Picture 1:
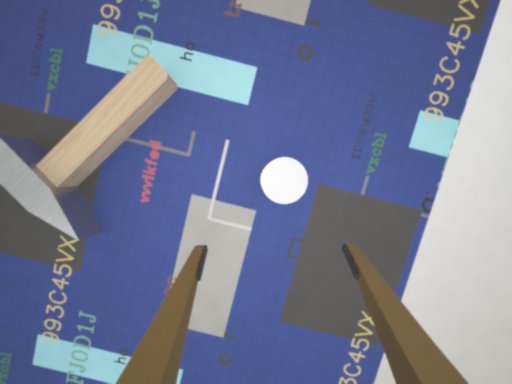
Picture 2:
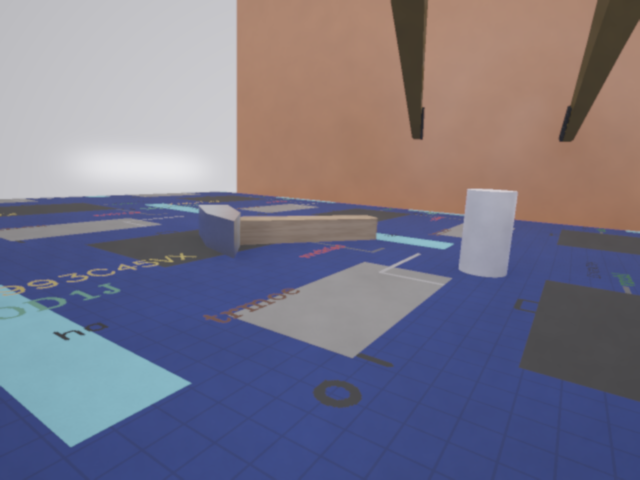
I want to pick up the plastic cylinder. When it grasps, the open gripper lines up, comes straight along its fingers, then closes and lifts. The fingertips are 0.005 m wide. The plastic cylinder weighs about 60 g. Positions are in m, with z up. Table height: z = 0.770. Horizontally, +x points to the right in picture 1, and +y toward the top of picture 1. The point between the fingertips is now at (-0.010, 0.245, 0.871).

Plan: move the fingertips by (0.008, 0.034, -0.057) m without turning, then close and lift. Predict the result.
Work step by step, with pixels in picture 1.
Open fingertips: (231, 188) and (327, 187)
Their height above the table: 0.044 m
Way in: clear.
The fingers overlap it by 0.024 m from their tips.
Width at the pads: 0.033 m
Once gripped, the pads press on it about 15° from head-on.
Weight: about 60 g
Center of mass: (280, 179)
The pads can hold that.
Answer: It's held firmly, and lifts cleanly.

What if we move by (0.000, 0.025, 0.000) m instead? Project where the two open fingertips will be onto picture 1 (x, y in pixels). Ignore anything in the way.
(206, 207) and (343, 205)

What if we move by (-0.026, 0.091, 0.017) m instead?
(146, 87) and (311, 84)
